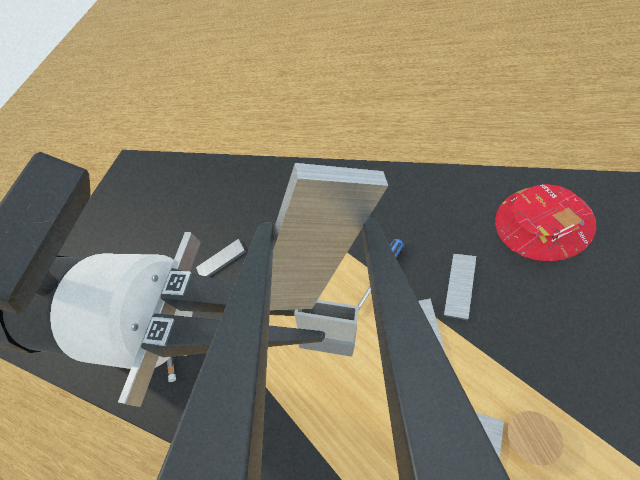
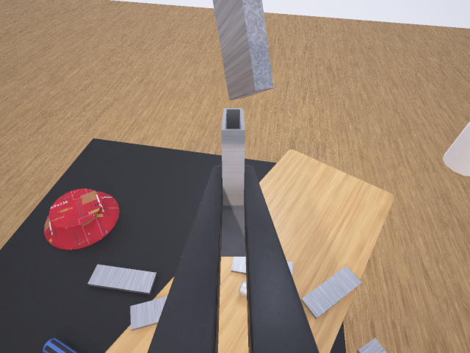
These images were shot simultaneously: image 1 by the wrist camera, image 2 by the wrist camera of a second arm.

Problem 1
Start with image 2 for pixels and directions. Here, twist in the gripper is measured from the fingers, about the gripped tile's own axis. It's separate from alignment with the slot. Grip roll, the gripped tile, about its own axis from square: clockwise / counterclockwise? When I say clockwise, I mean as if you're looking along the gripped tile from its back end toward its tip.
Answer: Counterclockwise

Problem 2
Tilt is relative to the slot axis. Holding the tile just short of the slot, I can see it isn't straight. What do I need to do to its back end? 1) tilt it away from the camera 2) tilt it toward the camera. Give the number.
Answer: 2

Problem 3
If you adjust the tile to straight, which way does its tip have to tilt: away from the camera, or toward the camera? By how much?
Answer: Away from the camera, 16.1 degrees

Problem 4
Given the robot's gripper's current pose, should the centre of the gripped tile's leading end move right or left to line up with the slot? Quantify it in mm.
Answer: Left, 6.2 mm

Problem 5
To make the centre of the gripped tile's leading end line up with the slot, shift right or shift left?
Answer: Left

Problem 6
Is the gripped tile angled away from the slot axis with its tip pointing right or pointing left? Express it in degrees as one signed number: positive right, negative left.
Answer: 10.0

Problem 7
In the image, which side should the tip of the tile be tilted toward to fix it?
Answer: Left

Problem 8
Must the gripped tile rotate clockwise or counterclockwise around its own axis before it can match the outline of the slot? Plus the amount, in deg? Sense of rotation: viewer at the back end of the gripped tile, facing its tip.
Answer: Clockwise, 18.6 degrees

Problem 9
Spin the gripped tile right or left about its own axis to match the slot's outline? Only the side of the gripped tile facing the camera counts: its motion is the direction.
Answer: Left

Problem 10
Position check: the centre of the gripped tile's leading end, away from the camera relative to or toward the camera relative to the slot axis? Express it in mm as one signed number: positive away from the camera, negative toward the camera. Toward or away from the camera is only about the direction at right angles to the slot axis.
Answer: -21.1

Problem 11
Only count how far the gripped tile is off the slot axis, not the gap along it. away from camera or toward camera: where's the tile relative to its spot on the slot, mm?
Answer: toward camera, 21.1 mm
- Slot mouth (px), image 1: (326, 310)
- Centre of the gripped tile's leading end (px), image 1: (282, 304)
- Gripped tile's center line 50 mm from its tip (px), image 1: (308, 247)
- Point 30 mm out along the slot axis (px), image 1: (326, 288)
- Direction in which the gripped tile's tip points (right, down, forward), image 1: [-0.28, 0.57, 0.77]
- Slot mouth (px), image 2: (233, 118)
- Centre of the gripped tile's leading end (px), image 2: (248, 95)
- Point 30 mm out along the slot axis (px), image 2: (233, 46)
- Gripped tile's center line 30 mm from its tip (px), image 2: (235, 5)
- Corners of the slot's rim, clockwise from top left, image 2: (226, 109), (239, 109), (241, 129), (225, 129)
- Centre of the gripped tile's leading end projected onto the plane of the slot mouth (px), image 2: (247, 134)
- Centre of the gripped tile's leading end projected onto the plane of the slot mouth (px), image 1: (285, 314)

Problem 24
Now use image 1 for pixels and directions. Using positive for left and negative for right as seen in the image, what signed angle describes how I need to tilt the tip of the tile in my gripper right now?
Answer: -18.5°

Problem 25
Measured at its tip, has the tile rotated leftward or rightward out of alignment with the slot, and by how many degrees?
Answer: Leftward, 18.5°
